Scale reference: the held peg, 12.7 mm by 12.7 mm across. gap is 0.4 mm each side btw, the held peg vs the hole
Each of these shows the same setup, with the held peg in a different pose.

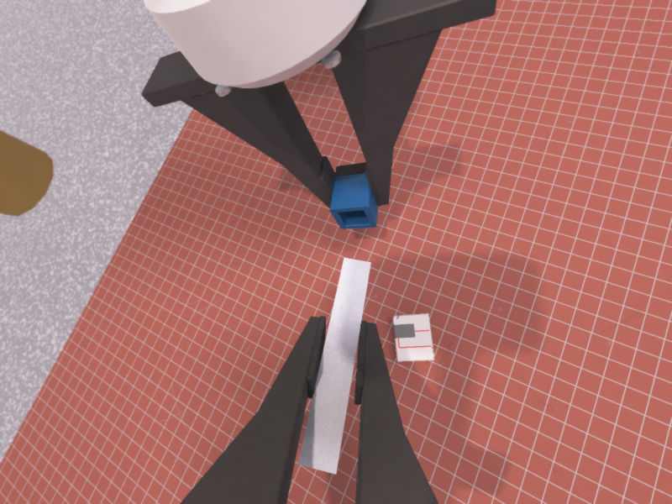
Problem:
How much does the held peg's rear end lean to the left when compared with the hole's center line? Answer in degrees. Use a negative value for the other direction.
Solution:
4.9
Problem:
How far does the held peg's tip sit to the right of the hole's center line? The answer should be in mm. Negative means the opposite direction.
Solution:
4
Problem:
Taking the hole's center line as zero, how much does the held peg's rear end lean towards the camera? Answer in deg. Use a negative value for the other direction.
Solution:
9.3
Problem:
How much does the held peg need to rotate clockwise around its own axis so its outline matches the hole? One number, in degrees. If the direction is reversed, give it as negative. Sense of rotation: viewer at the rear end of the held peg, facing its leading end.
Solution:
-16.7

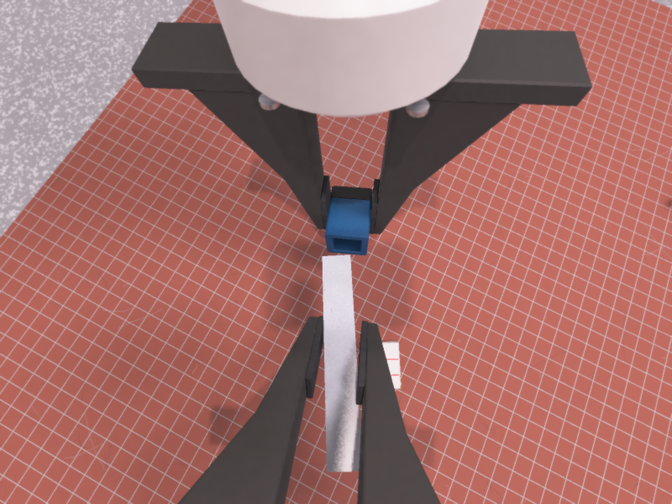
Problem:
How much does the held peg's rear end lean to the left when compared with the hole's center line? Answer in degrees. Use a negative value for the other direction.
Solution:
-8.9
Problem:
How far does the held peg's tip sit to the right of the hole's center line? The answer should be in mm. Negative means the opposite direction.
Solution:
-4
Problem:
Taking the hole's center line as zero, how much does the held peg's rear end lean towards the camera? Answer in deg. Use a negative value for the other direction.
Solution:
-0.1
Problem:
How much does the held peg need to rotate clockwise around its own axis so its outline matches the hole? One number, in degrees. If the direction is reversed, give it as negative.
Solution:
-0.2

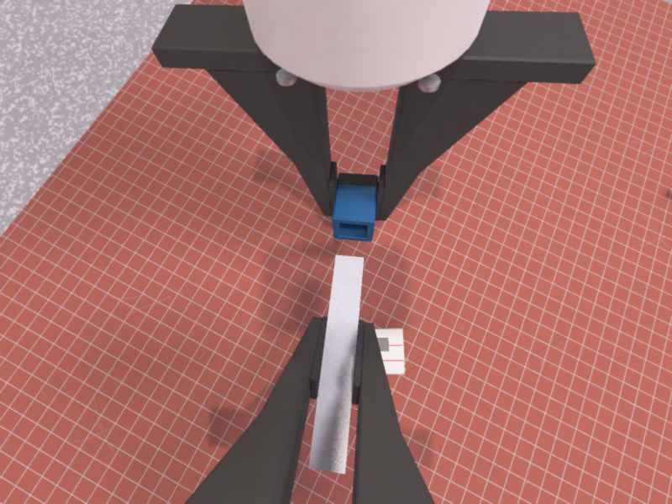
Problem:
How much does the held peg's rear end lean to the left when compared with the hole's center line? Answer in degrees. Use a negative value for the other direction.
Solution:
0.0
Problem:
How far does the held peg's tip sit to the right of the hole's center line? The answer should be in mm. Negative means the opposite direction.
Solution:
0
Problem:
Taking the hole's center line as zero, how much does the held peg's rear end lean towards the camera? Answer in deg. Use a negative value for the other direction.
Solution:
0.0
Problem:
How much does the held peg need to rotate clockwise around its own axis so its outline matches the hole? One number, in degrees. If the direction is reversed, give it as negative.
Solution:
0.0

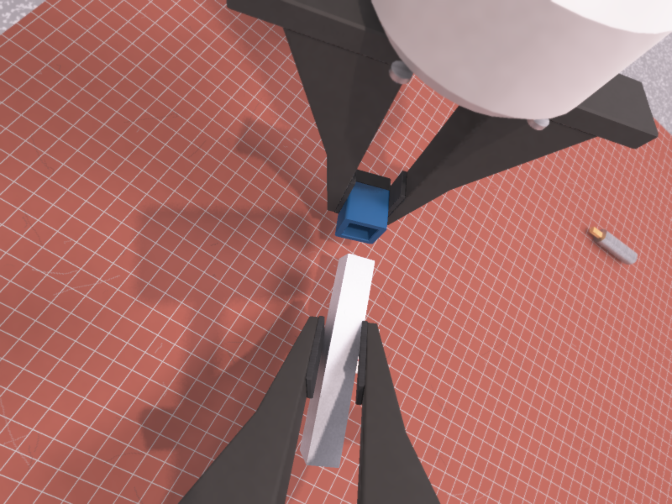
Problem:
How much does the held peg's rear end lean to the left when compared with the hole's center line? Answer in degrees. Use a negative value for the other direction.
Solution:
3.7
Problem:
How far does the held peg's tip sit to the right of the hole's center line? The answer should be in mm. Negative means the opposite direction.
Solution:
0
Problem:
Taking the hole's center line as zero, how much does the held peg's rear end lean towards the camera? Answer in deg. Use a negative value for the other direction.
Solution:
-5.6
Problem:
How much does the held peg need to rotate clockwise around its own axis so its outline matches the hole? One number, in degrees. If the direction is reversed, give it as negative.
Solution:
-5.4

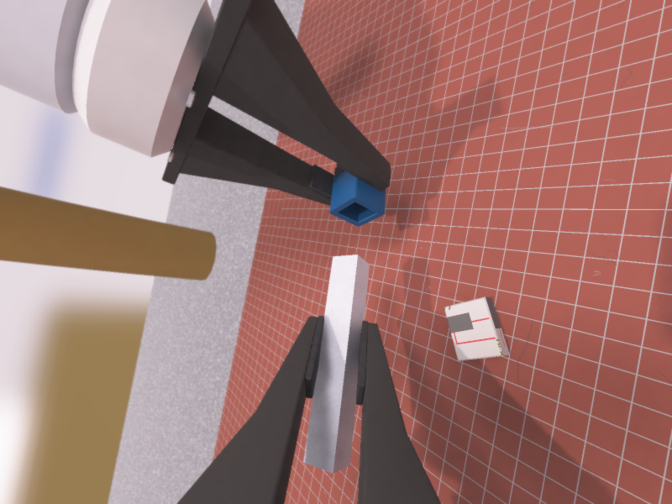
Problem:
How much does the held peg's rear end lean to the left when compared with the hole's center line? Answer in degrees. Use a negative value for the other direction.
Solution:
2.1
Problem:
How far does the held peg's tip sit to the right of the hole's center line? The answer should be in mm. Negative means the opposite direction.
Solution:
-1
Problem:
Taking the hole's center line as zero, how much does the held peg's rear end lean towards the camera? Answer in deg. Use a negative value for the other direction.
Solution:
-2.0
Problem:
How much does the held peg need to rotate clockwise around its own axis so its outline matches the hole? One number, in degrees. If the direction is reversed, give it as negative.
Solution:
-23.1

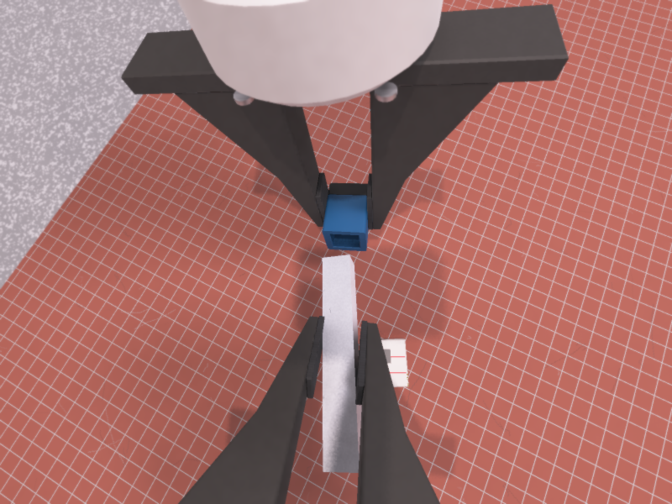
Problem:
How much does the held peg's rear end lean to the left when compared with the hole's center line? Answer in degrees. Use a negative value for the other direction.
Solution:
-8.0
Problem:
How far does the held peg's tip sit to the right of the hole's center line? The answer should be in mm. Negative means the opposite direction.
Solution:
-2
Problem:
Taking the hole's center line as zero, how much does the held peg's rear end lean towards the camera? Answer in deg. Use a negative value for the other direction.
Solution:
1.4
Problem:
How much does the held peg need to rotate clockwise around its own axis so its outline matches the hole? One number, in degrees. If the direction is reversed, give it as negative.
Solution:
6.1
